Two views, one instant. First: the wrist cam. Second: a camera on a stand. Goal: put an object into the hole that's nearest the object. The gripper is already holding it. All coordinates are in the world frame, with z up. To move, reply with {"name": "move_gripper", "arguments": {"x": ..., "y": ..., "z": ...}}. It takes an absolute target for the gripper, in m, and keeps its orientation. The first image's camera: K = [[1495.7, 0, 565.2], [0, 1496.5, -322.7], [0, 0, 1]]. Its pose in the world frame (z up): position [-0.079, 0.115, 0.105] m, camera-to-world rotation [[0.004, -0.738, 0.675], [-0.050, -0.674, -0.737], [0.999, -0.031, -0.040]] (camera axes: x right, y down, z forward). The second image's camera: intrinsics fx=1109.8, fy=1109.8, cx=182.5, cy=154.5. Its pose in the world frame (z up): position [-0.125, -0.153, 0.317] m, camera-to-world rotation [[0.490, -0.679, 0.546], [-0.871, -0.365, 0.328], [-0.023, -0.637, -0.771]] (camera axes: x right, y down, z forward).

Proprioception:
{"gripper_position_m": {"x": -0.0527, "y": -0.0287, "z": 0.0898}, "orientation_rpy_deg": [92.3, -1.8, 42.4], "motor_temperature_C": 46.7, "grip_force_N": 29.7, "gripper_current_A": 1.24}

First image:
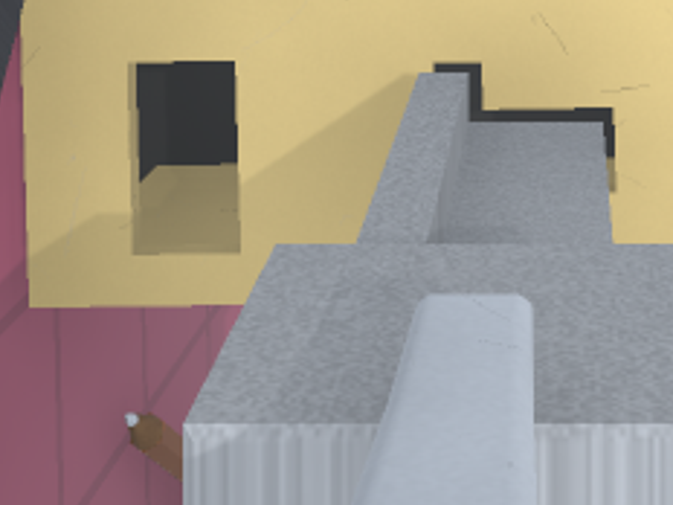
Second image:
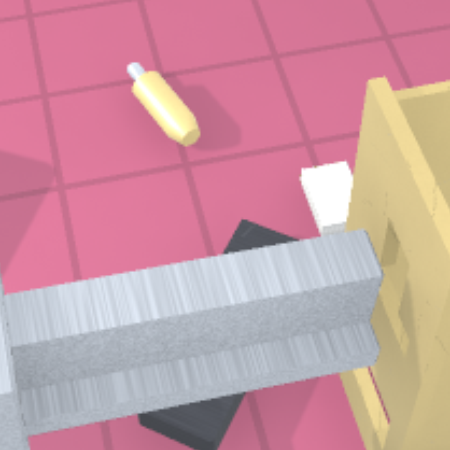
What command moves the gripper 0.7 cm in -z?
{"name": "move_gripper", "arguments": {"x": -0.0527, "y": -0.0287, "z": 0.0828}}
